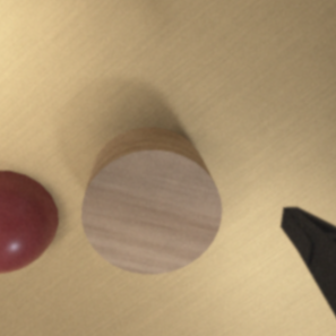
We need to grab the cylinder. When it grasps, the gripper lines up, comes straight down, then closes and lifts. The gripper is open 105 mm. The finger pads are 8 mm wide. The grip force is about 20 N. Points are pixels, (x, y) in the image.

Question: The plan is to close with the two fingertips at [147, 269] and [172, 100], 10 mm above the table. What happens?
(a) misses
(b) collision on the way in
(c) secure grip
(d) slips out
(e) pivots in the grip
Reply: c
